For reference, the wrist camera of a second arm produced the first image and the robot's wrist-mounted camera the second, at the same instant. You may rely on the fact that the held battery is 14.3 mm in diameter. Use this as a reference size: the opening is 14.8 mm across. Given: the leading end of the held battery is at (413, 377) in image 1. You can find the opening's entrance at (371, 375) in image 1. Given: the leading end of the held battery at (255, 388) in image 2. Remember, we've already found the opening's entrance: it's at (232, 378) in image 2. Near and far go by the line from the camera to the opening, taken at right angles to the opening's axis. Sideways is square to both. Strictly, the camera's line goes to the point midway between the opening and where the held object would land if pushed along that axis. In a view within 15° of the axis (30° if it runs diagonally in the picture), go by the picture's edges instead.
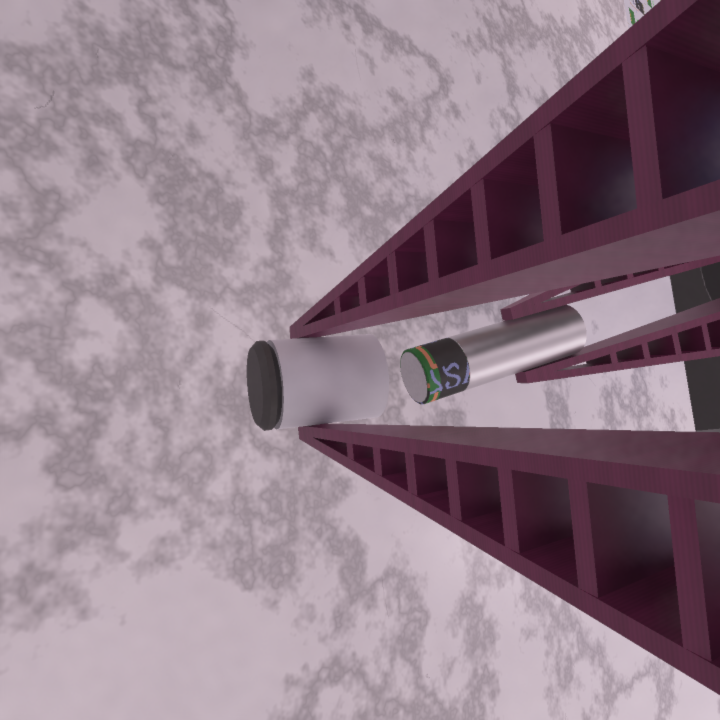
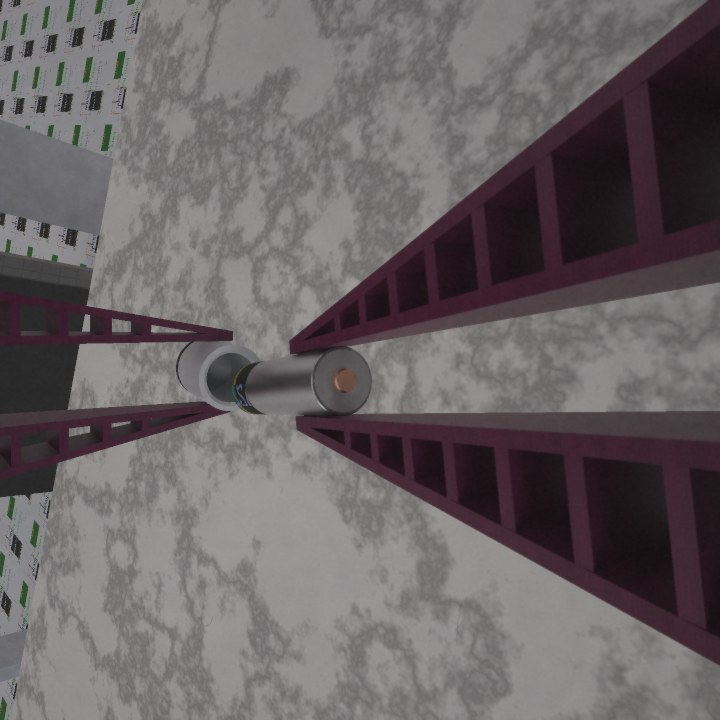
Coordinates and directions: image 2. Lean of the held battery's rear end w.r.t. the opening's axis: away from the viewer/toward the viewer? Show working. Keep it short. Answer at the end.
Tip at (255, 388)
50 mm back along its center line: (343, 380)
If it were straight, that would be at (344, 426)
The difference has a component of 17.2 px toward the viewer
At about 4.17 px/mm, that's 17.2 / 4.17 = 4.1 mm
Its rear end leans asin(4.1 / 50) = 5° that way, so its tip points away from the viewer
=> toward
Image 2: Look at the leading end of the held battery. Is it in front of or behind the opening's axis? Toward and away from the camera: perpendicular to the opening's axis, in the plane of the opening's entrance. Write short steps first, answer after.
Image 2: tip at (255, 388), opening at (232, 378)
Image 1: tip at (413, 377), opening at (371, 375)
Let g be the gap along the axis, d the offset away from image 2's camera, and s the offset downward in image 2
s ≈ 0.1 mm
In image 2 it looks 7.0 mm out along the axis: 0.35 g + 0.94 d = 7.0
In image 1 it looks 10.2 mm out along the axis: 0.92 g - 0.35 d + 0.15 s = 10.2
Solving: g = 12.2 mm, d = 2.9 mm
=> behind
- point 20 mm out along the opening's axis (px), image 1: (445, 369)
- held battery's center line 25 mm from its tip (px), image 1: (495, 351)
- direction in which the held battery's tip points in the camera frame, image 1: [-0.90, 0.26, -0.36]
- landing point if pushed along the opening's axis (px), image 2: (240, 382)
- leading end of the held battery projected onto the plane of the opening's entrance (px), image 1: (367, 381)
